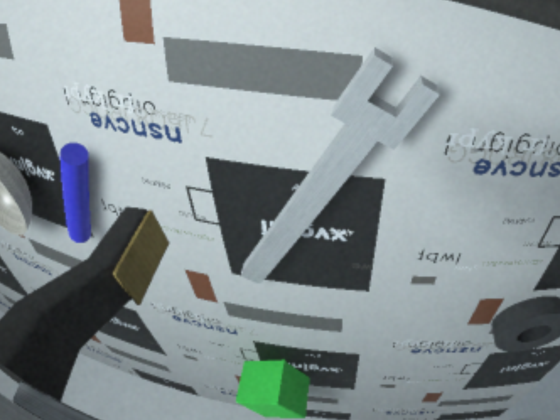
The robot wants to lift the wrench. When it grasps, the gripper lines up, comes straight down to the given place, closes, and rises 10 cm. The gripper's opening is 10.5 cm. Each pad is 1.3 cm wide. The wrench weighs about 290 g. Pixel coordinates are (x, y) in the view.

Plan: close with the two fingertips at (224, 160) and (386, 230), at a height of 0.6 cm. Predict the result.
It's held firmly, and lifts cleanly.
